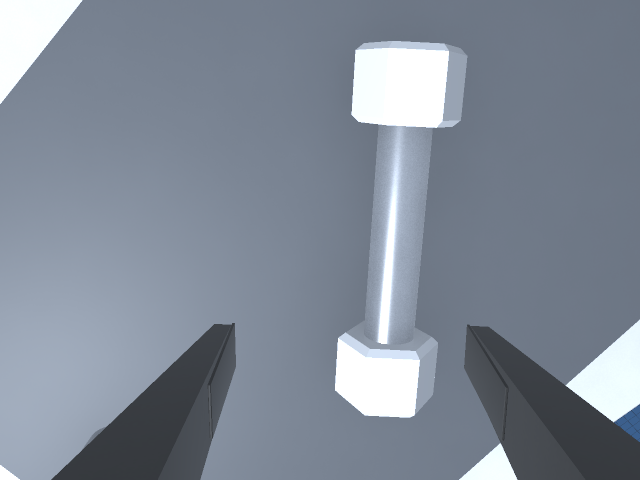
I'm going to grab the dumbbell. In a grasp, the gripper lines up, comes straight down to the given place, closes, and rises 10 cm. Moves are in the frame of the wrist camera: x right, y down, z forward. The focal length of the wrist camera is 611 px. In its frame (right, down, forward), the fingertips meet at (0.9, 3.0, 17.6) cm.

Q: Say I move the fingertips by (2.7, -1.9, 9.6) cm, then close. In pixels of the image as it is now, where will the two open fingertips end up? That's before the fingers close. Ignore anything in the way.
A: (326, 264) and (475, 265)

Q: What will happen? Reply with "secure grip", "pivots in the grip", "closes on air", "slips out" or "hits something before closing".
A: closes on air

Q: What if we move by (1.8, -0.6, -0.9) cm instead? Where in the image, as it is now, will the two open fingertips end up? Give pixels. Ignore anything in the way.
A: (295, 330) and (537, 332)

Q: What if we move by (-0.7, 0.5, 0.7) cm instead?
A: (216, 357) and (437, 358)

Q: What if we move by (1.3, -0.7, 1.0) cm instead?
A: (283, 317) and (501, 319)

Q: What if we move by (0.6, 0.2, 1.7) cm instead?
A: (260, 340) and (470, 342)

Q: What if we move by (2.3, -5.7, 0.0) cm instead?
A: (316, 147) and (546, 148)

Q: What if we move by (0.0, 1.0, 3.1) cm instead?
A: (249, 359) and (444, 360)

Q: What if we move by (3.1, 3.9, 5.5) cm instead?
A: (337, 422) and (512, 424)
